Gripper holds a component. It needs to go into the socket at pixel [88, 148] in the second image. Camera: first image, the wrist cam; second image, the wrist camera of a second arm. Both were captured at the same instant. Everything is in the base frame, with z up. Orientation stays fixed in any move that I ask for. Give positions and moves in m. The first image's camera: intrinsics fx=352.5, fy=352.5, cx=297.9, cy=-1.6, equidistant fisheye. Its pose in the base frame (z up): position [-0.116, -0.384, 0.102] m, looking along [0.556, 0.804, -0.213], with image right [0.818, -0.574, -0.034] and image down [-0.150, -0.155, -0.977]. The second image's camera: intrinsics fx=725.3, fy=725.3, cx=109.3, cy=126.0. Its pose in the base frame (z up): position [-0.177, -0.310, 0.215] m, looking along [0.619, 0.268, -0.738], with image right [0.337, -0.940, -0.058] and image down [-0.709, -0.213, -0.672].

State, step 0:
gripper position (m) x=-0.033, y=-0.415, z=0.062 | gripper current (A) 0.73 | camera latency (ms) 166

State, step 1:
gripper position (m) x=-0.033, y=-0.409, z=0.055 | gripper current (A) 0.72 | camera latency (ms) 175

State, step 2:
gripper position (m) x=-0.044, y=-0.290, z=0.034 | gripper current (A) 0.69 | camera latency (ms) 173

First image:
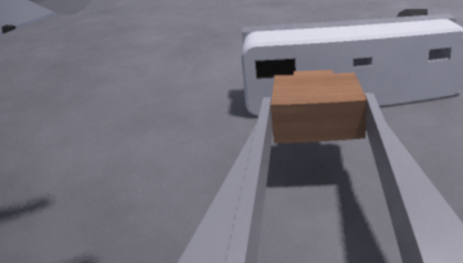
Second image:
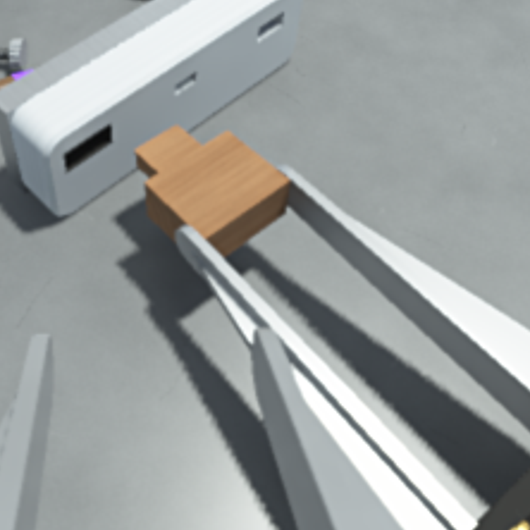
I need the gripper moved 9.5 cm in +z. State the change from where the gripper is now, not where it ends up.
x=0.000, y=0.000, z=0.095
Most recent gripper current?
0.69 A
